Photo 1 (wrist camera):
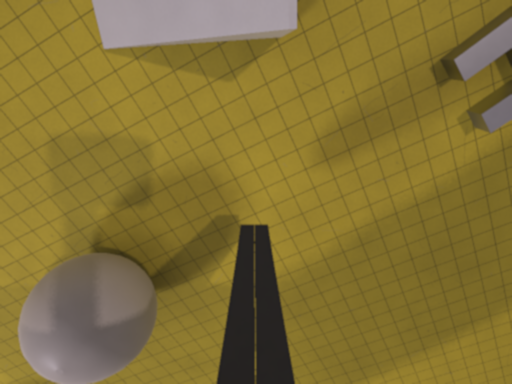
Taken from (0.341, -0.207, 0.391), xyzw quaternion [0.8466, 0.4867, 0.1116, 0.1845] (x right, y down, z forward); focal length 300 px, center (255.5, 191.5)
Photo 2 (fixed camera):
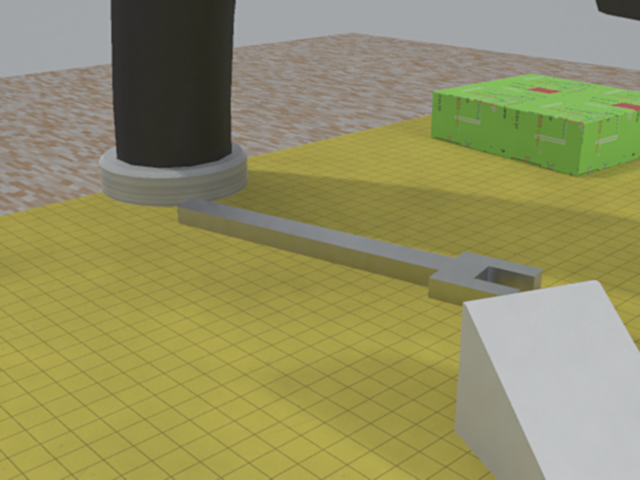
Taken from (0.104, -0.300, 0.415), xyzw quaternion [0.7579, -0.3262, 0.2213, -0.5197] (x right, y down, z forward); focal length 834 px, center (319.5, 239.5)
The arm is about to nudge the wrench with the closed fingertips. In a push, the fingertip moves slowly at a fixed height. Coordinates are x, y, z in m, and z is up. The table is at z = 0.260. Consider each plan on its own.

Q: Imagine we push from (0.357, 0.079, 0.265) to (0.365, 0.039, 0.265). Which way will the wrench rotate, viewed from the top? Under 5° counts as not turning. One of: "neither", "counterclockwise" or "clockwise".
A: neither

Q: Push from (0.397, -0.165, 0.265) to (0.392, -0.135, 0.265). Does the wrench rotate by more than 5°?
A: No

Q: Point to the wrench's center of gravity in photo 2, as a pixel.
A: (350, 250)

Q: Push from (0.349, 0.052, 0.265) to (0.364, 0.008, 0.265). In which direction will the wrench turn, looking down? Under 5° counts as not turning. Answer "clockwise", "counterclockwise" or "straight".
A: straight

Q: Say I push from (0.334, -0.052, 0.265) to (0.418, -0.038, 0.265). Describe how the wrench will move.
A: It slides, and turns clockwise by about 30° (seen from above).

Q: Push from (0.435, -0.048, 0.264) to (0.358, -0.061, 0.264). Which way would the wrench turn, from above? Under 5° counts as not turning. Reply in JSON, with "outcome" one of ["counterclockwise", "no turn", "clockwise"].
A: {"outcome": "clockwise"}

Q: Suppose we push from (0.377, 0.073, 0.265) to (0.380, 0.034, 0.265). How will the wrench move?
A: It slides along with almost no turn.

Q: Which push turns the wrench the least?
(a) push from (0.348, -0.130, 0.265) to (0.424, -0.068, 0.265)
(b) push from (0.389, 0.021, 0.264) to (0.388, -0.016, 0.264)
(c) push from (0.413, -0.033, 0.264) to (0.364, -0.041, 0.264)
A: (b)

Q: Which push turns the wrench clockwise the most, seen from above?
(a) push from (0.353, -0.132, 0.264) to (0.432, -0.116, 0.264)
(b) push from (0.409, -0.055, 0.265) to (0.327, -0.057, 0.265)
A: (b)
